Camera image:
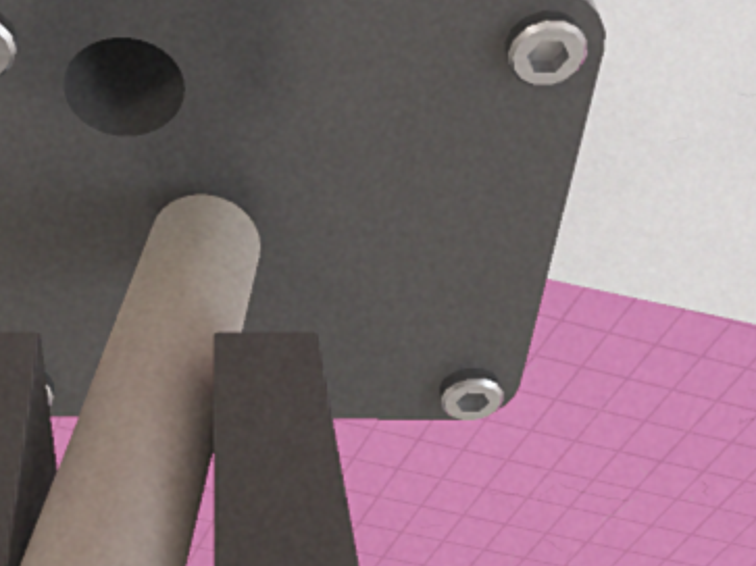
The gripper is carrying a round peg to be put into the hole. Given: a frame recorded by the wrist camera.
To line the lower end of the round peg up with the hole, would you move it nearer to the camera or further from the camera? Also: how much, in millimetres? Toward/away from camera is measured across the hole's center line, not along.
Nearer, 16.1 mm
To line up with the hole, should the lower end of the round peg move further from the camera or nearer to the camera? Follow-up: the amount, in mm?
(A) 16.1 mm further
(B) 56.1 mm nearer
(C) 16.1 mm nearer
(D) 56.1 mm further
C
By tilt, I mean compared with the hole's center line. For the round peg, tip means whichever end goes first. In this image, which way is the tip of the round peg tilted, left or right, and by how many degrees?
Right, 9 degrees
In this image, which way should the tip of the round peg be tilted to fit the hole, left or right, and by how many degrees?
Left, 9 degrees
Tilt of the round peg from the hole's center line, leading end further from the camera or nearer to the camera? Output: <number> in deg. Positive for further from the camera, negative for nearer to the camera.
11
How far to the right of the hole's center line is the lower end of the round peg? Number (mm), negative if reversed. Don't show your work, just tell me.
8.2
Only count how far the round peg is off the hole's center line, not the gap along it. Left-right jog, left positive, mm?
8.2 mm
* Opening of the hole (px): (124, 88)
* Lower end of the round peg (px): (205, 243)
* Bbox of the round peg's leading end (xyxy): [151, 194, 259, 289]
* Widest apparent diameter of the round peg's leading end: 110 px
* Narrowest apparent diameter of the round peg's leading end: 93 px
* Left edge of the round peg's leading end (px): (151, 236)
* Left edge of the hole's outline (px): (63, 85)
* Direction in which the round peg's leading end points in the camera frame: [0.15, -0.48, 0.87]
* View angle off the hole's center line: 36°
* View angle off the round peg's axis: 32°
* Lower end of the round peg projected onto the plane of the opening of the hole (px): (205, 225)
